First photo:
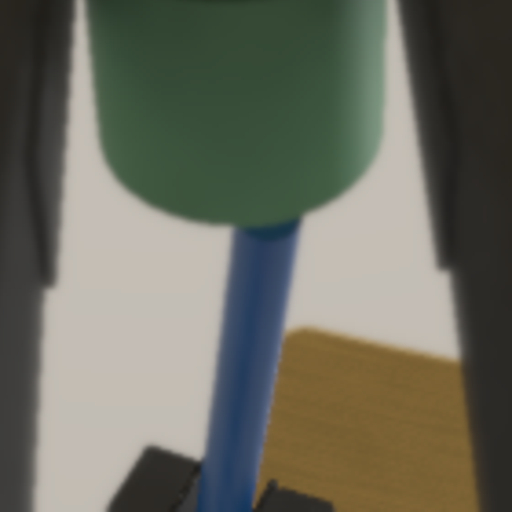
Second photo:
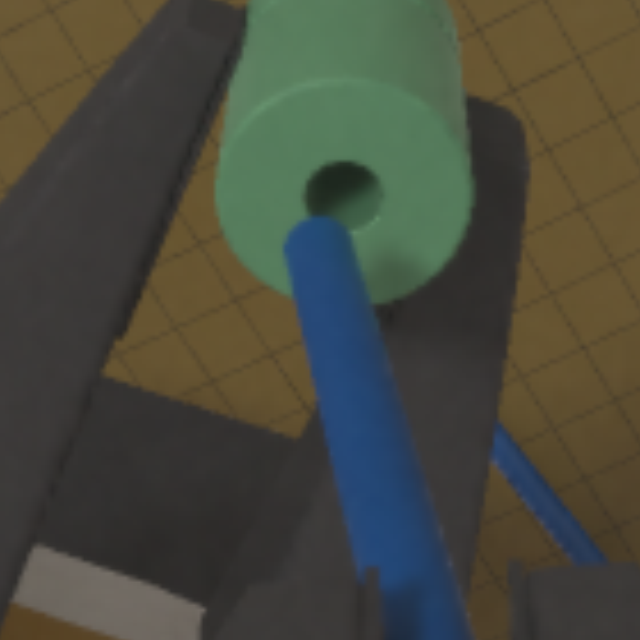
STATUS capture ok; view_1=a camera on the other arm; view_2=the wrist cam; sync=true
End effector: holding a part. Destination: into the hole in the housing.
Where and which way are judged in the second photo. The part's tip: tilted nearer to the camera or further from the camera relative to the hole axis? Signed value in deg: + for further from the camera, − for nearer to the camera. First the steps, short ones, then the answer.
If it were straight, the part would be seen about 27° from end-on
It's seen about 24° from end-on
Its rear end leans 27 - 24 = 3° nearer to the camera, so its tip points further from the camera
Final answer: 3
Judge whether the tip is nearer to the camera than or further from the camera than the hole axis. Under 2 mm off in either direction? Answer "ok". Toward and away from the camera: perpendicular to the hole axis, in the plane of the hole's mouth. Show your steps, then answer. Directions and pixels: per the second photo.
The second photo: tip at (318, 248), hole at (343, 198)
The first photo: tip at (268, 213), hole at (240, 127)
Let g be the gap along the axis, d the offset away from the second photo's camera, and s the offset to the right in the second photo
s ≈ -1.8 mm
In the second photo it looks 3.7 mm out along the axis: 0.44 g + 0.9 d + 0.01 s = 3.7
In the first photo it looks 6.6 mm out along the axis: 0.7 g + 0.67 d - 0.25 s = 6.6
Solving: g = 9.1 mm, d = -0.3 mm
Final answer: ok
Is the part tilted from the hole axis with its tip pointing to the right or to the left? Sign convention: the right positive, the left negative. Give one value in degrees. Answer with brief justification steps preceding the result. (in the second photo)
Tip at (318, 248)
30 mm back along its center line: (370, 442)
If it were straight, that would be at (308, 473)
The difference has a component of 60.6 px to the right
At about 16.52 px/mm, that's 60.6 / 16.52 = 3.7 mm
Its rear end leans asin(3.7 / 30) = 7° that way, so its tip points to the left
Final answer: -7
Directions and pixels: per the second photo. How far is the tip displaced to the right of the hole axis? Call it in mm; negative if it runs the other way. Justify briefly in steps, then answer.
Tip at (318, 248), hole at (343, 198)
Gap along the axis ≈ 9.2 mm
Pushed straight in, it lands at (321, 193)
Its miss has a component of 23.0 px to the left
Scale that way ≈ 13.04 px/mm
Offset = 23.0 / 13.04 = 1.8 mm
Final answer: -1.8
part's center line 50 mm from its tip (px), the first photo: (225, 501)
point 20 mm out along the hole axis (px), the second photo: (341, 325)
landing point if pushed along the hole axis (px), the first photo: (266, 129)
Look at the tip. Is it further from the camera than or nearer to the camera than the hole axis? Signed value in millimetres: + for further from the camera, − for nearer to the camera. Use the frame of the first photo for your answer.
-0.3
